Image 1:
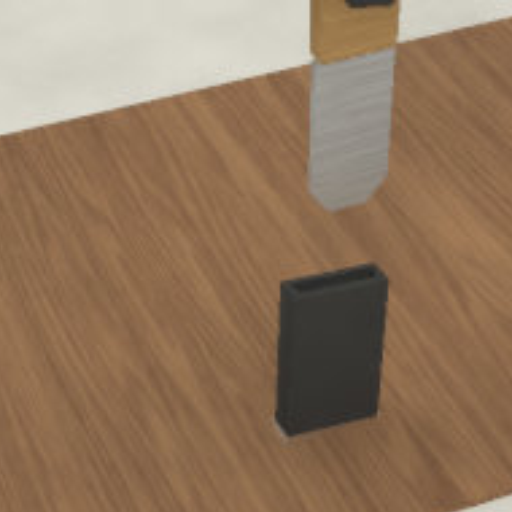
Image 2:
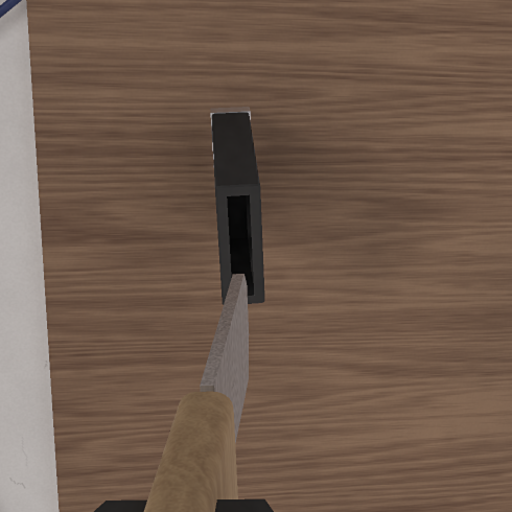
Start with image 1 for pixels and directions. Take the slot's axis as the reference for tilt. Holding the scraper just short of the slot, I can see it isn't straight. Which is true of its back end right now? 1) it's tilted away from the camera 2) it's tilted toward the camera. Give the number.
2

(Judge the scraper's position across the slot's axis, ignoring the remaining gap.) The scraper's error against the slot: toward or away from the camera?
Away

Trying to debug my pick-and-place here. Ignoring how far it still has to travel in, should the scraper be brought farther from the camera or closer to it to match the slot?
Closer

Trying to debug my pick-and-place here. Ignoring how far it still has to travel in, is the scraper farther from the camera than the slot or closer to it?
Farther

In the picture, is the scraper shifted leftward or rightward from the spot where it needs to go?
It's shifted rightward.

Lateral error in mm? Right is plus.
2 mm

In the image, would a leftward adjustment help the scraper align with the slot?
Yes
